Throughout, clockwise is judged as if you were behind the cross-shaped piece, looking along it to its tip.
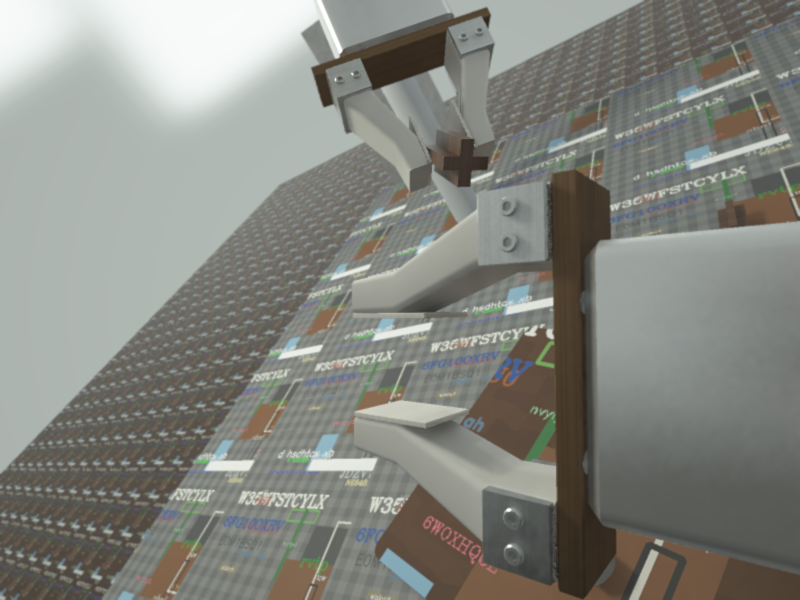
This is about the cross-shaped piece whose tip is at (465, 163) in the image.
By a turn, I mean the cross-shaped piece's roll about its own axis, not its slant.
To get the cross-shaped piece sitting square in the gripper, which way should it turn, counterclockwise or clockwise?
Clockwise
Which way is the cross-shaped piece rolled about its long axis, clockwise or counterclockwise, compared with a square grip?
Counterclockwise
